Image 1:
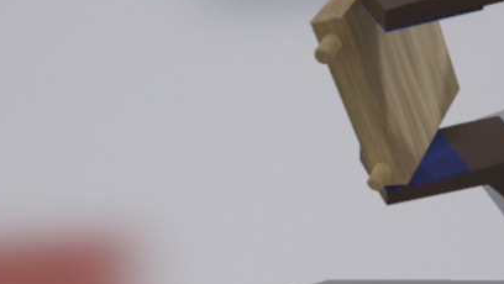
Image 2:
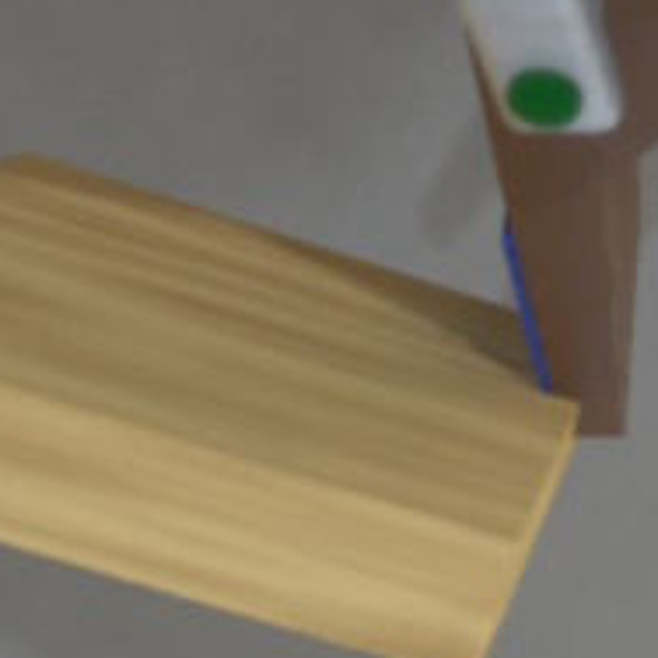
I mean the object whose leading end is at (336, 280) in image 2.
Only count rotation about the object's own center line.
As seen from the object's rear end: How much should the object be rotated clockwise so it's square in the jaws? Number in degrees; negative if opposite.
-18.9
